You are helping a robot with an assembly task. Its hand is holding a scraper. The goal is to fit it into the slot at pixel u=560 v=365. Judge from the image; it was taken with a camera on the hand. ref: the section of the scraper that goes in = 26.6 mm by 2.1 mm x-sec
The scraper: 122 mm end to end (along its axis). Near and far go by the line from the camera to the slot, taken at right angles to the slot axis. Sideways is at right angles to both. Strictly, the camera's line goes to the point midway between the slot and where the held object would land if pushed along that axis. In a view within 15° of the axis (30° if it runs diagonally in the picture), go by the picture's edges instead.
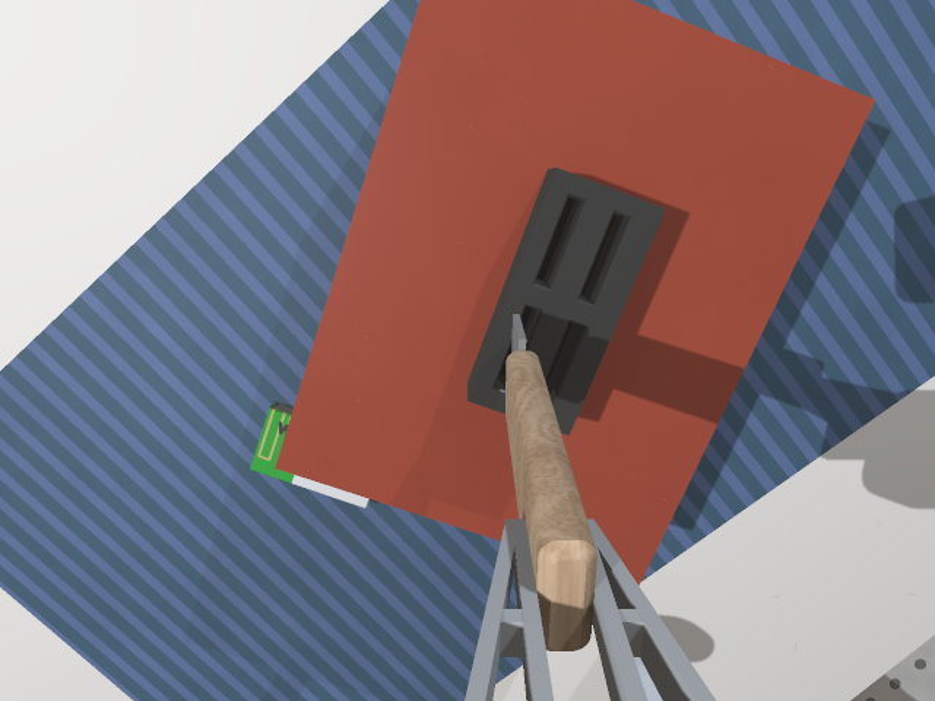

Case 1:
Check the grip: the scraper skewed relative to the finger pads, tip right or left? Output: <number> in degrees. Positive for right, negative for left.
0.0
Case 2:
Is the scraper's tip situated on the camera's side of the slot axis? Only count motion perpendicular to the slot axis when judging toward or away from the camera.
yes
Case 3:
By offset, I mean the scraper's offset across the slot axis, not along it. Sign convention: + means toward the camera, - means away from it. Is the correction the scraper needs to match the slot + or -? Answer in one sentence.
The correction is -.
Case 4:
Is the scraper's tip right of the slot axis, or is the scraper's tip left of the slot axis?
left
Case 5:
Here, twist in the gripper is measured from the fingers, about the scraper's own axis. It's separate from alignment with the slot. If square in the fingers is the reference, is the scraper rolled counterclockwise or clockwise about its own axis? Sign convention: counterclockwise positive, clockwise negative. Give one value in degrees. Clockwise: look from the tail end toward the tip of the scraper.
0.0
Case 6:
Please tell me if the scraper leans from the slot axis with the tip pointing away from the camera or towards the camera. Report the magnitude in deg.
towards, 4.6°
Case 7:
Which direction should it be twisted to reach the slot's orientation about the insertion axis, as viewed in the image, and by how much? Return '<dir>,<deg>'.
clockwise,19.8
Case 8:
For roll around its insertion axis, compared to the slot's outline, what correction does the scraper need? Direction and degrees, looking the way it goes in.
Clockwise 19.8°
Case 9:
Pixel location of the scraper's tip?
x=513, y=345
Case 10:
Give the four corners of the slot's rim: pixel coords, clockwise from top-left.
x=570, y=321, x=585, y=327, x=552, y=407, x=537, y=402
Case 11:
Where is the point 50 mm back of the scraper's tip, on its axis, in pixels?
x=526, y=409
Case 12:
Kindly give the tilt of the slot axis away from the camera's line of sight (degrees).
17.9°
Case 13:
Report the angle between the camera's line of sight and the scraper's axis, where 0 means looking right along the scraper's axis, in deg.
19.6°
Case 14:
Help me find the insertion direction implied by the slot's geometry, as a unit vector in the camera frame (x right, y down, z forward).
[0.00, -0.25, 0.97]
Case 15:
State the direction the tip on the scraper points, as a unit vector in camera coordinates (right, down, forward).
[0.00, -0.33, 0.94]
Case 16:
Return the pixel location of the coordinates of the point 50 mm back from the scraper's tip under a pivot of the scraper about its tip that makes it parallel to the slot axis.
x=527, y=393
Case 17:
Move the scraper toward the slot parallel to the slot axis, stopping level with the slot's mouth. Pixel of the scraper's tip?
x=512, y=344
